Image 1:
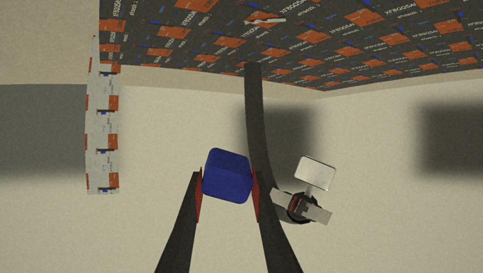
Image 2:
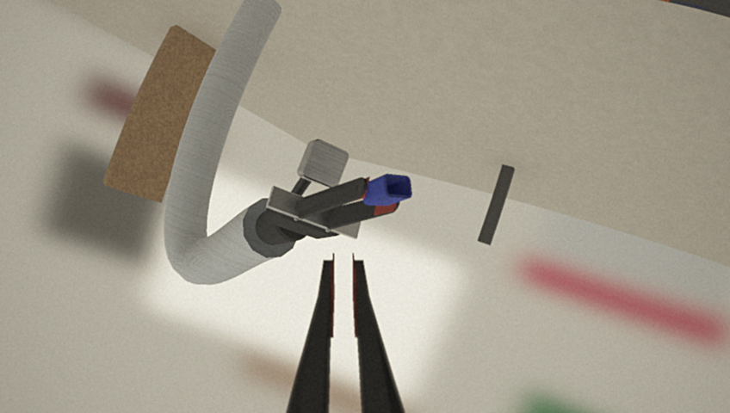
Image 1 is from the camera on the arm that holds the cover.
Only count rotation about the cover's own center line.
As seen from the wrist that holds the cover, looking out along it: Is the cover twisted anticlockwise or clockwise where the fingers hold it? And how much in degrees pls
Clockwise, 18.2°
